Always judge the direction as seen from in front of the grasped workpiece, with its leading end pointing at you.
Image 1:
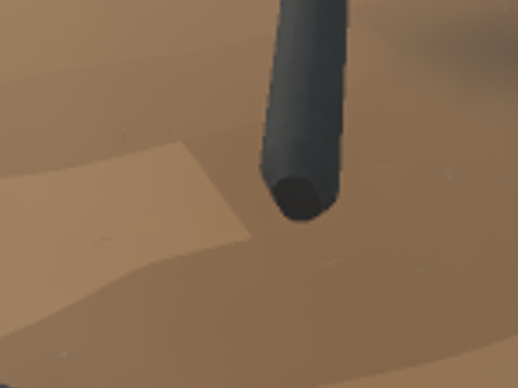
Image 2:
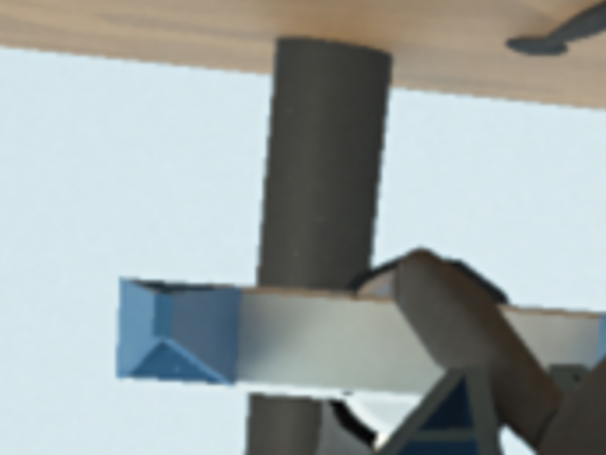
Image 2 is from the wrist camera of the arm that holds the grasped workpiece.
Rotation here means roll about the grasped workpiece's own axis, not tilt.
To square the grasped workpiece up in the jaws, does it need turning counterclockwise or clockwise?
Clockwise

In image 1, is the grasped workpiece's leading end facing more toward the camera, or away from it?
Toward
